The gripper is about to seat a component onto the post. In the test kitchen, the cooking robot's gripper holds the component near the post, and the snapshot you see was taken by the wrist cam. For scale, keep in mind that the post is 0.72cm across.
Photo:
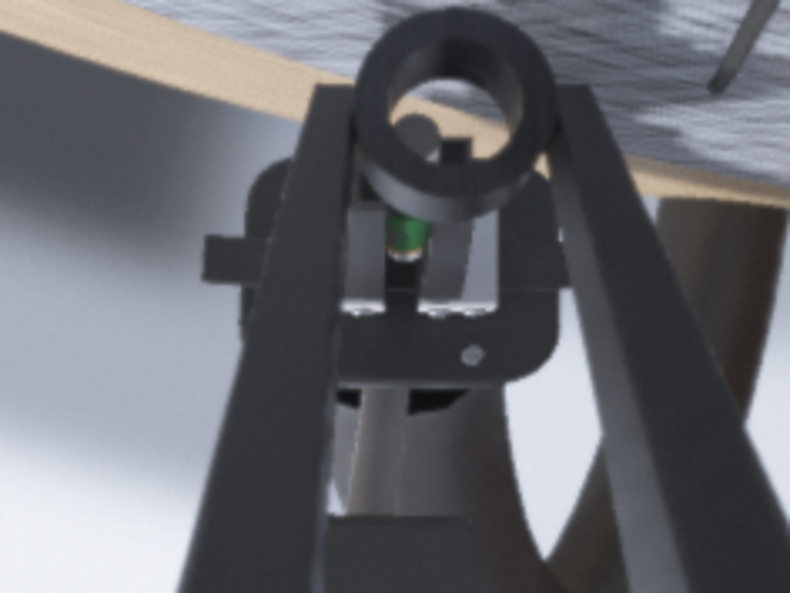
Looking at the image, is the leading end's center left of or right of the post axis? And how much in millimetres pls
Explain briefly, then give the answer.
Leading end at (447, 135), post at (415, 136)
Gap along the axis ≈ 0.1 mm
Pushed straight on, it lands at (447, 136)
Its miss has a component of 32.6 px right
Scale that way ≈ 7.16 px/mm
Offset = 32.6 / 7.16 = 4.6 mm
Final answer: right, 4.6 mm
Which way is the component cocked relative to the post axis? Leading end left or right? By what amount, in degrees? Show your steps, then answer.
Leading end at (447, 135)
20 mm back along its center line: (455, 101)
If it were straight, that would be at (455, 101)
The difference has a component of 0.0 px right
At about 7.97 px/mm, that's 0.0 / 7.97 = 0.0 mm
Its back end leans asin(0.0 / 20) = 0° that way
Final answer: 0°
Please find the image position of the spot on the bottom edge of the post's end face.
(415, 160)
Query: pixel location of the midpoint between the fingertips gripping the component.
(450, 117)
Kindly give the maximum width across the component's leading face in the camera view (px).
184 px
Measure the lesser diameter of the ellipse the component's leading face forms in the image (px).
171 px
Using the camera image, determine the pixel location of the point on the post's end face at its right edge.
(441, 136)
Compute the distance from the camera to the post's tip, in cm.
18.2 cm
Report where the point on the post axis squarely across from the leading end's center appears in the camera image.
(415, 136)
